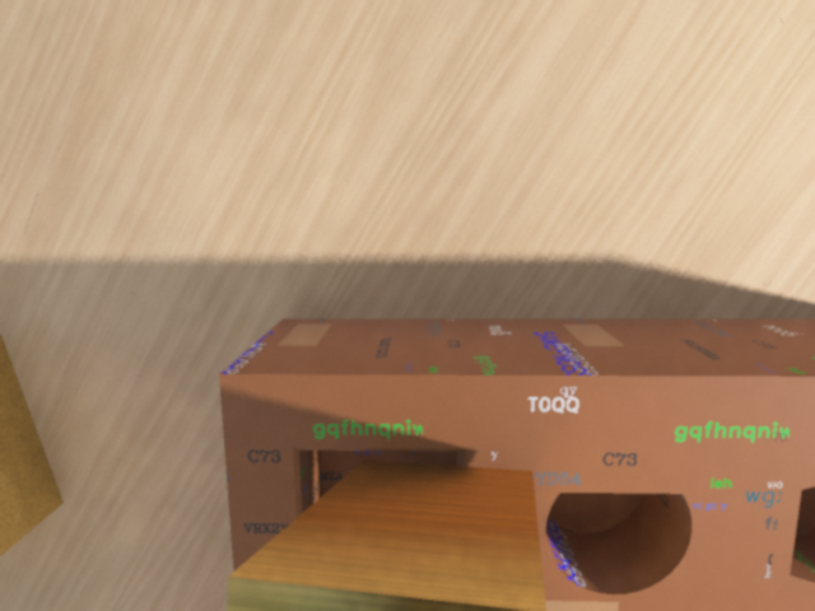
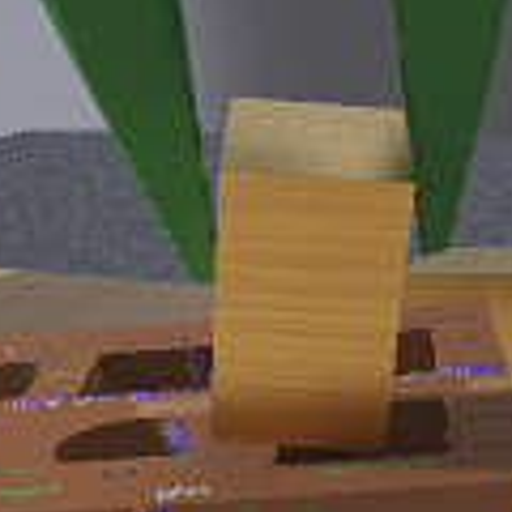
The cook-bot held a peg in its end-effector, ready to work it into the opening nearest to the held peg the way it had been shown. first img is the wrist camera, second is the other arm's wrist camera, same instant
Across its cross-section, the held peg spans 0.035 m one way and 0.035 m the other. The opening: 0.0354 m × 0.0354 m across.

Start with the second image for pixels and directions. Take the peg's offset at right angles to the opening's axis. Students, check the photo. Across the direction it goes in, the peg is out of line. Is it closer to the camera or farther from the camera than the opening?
Farther

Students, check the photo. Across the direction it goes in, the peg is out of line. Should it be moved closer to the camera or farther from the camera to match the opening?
Closer

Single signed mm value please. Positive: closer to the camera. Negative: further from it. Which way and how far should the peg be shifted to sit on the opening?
1.1

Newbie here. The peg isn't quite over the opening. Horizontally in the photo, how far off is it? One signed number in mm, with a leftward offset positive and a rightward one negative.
+13.7 mm

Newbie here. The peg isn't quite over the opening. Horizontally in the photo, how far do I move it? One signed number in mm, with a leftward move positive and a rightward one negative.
-13.7 mm

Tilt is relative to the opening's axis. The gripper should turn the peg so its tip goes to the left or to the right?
So the tip goes to the right.

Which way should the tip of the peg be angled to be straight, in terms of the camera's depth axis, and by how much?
Toward the camera, 13.7°
